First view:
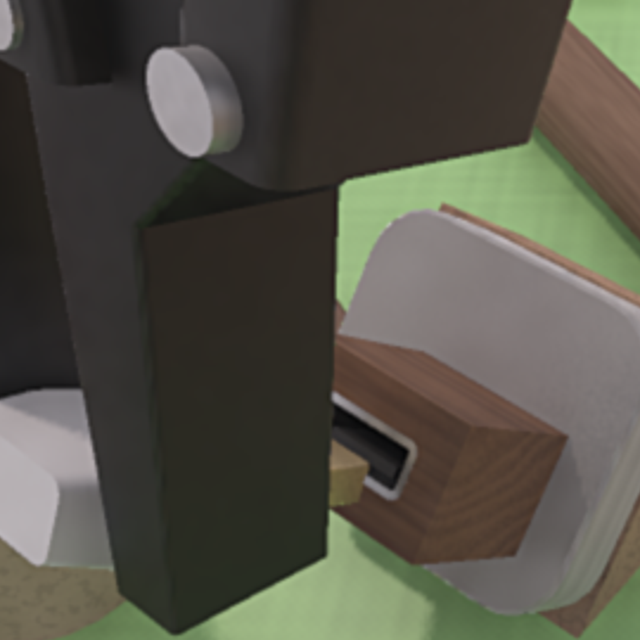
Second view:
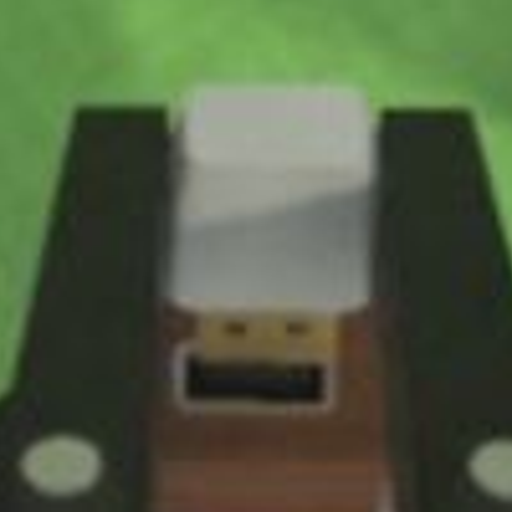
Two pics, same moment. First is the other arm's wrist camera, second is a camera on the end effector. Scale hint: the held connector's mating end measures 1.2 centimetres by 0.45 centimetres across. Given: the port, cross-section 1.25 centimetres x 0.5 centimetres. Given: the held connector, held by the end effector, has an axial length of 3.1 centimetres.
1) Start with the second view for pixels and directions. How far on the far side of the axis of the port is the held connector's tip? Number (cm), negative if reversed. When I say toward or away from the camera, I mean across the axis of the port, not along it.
0.2
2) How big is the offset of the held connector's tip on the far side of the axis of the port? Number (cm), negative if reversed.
0.2
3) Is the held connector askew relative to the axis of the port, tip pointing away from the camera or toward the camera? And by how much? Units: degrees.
7° toward
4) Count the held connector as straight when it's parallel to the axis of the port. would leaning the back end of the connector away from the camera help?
no
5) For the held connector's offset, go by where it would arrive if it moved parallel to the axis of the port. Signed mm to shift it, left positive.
1 mm
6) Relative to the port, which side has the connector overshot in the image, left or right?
Right
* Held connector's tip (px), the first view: (324, 456)
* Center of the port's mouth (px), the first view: (360, 444)
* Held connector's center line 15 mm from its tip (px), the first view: (192, 469)
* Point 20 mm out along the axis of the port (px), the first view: (195, 433)
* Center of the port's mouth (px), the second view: (255, 377)
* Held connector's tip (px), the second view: (264, 341)
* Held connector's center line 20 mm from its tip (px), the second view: (271, 209)
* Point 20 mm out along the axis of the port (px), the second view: (260, 278)
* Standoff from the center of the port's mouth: 0.3 cm
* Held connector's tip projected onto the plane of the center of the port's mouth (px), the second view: (264, 356)
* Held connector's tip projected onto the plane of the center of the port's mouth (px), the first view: (348, 458)
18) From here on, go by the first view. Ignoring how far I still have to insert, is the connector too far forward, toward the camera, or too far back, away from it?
It's too far back.
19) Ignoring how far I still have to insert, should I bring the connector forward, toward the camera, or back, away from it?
I should bring it forward.
